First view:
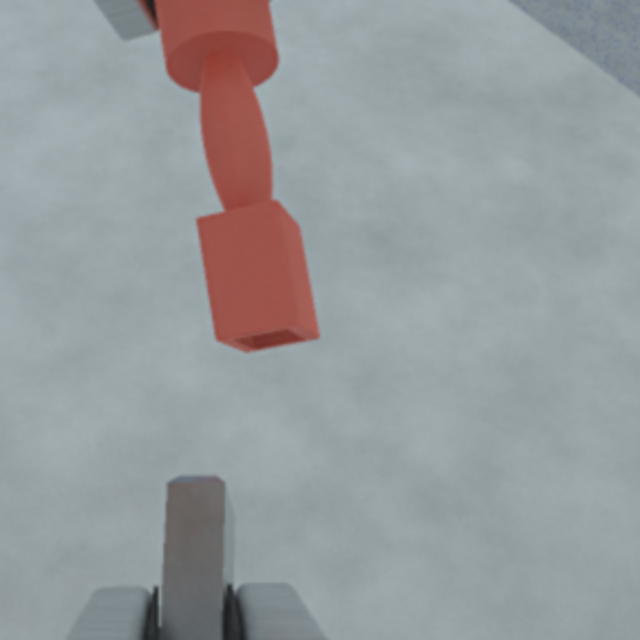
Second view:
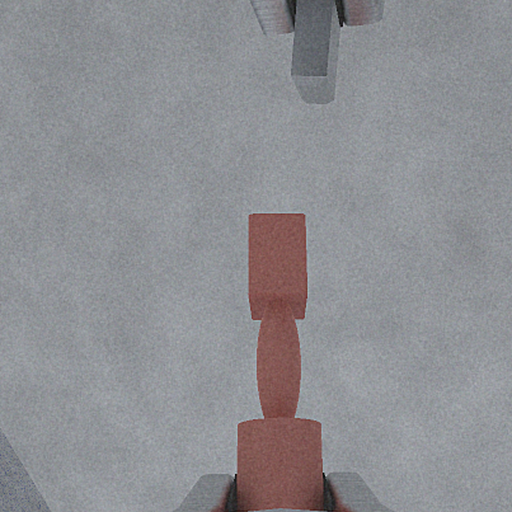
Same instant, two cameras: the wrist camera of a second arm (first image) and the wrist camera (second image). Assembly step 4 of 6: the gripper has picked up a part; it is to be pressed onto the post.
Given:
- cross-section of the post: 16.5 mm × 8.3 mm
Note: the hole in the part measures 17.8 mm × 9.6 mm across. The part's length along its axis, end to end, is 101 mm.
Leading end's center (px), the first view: (270, 339)
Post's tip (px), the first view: (203, 489)
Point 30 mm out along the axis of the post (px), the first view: (209, 311)
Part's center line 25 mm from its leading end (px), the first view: (246, 203)
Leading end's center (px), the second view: (277, 232)
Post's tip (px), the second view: (313, 95)
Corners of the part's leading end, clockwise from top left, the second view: (248, 213), (305, 212), (302, 248), (252, 249)
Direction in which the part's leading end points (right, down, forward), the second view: [-0.01, -0.95, 0.30]
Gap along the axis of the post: 31.9 mm
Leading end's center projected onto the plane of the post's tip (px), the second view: (287, 112)
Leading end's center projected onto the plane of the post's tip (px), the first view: (269, 519)
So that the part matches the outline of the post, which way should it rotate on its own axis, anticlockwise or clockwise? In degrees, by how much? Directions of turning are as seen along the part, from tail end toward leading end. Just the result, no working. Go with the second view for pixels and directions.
Anticlockwise, 10 deg
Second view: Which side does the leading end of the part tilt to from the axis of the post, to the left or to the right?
Left
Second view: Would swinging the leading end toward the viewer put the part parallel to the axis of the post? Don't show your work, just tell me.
Yes
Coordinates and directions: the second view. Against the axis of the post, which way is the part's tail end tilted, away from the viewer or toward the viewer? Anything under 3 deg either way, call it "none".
Toward
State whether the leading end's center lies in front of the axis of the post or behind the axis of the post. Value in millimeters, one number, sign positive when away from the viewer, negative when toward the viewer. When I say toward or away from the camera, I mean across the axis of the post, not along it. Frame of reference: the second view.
+16.1
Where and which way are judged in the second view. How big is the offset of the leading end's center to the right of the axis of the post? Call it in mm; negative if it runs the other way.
-6.2
